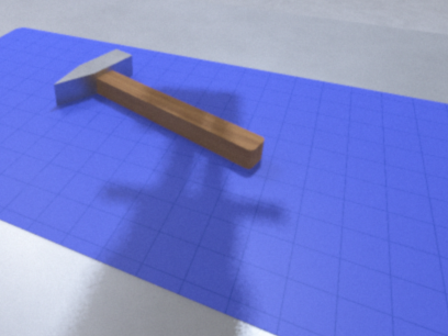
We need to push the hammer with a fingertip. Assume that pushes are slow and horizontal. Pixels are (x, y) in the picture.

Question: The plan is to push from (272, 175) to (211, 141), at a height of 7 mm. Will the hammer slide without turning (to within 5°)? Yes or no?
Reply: Yes
